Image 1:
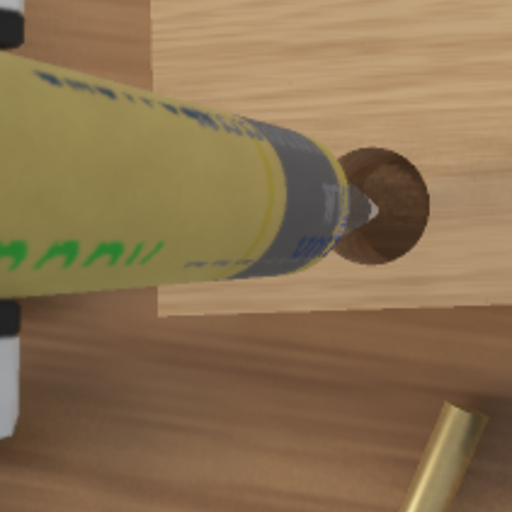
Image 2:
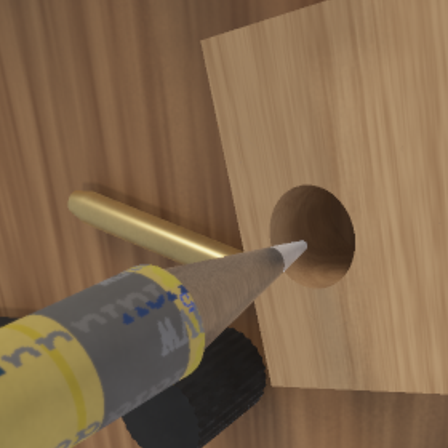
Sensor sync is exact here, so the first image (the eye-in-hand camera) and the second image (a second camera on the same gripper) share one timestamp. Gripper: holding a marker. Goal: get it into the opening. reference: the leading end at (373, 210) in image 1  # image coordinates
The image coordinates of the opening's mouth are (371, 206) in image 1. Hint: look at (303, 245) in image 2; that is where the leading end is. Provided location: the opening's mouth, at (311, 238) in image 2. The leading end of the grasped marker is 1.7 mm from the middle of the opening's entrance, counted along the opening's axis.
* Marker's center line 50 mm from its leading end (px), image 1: (241, 198)
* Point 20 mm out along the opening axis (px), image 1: (329, 201)
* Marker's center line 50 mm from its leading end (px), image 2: (108, 350)
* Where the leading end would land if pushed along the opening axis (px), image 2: (308, 242)
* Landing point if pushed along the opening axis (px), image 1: (376, 211)
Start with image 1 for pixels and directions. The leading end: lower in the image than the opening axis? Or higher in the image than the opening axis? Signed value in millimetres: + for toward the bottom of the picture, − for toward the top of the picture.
1
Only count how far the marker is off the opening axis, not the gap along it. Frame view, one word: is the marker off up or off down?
down
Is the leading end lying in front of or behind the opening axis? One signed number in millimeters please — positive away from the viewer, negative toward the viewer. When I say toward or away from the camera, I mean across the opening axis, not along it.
-1
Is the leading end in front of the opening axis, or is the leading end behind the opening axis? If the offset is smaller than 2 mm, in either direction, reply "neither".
neither
